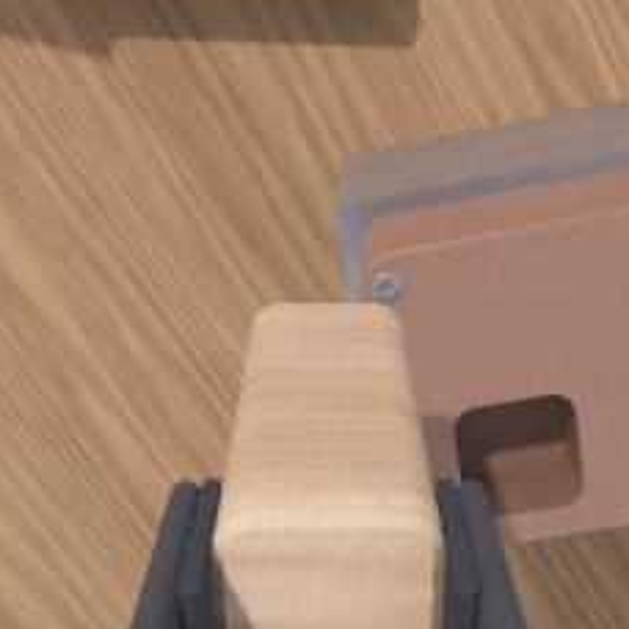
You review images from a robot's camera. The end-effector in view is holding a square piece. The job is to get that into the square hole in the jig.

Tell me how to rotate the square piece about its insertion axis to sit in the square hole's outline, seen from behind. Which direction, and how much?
Counterclockwise, 11 degrees
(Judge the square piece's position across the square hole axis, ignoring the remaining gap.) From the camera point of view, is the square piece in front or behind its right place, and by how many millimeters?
In front, 33.9 mm
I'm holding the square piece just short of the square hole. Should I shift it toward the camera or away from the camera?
I should shift it away from the camera.
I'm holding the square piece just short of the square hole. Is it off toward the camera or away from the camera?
It's off toward the camera.
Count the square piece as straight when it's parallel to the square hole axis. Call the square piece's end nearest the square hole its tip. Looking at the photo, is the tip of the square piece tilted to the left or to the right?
To the left.
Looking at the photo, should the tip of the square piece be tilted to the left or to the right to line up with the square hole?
To the right.
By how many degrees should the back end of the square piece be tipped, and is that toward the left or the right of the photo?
2°, toward the left.
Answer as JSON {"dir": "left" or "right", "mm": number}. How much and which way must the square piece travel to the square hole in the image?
{"dir": "right", "mm": 30.8}
